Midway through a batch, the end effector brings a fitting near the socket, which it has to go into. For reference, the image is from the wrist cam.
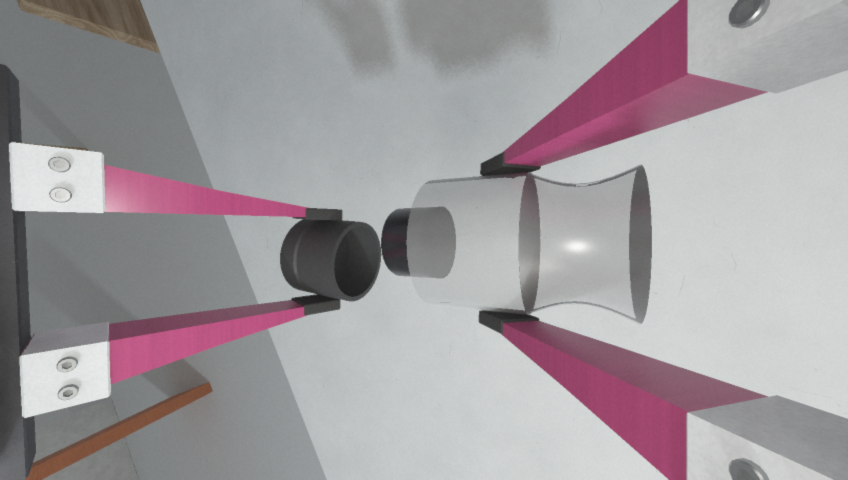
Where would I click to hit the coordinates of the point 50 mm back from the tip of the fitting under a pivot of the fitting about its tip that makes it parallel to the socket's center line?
[511, 254]

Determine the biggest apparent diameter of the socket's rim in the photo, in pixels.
71 px

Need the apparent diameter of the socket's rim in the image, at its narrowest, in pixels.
43 px

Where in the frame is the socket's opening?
[358, 261]

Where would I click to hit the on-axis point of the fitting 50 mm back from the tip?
[512, 243]

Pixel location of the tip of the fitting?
[398, 242]

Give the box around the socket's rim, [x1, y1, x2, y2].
[334, 226, 378, 296]

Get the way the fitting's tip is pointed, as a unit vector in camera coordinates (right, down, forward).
[-0.90, 0.00, 0.44]

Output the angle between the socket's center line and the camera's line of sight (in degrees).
53 deg

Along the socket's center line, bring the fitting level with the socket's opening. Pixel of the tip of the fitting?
[366, 238]

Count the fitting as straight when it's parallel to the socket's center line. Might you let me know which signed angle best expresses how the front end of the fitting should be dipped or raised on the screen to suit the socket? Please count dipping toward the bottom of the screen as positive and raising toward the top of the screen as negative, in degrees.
-5°

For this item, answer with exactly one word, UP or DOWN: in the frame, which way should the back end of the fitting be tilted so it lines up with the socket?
DOWN

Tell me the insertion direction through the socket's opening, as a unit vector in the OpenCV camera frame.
[-0.89, -0.09, 0.45]

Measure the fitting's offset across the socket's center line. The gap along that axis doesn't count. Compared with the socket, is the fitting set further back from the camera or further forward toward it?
Further back

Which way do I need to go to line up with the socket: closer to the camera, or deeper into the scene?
Closer to the camera.

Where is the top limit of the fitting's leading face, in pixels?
[400, 210]
